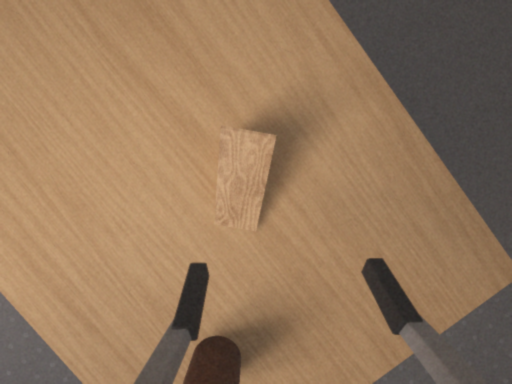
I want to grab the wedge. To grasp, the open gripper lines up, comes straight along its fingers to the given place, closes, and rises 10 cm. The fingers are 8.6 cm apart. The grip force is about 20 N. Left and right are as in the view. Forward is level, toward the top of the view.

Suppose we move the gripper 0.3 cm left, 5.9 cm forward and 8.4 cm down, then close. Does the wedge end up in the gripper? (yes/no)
no
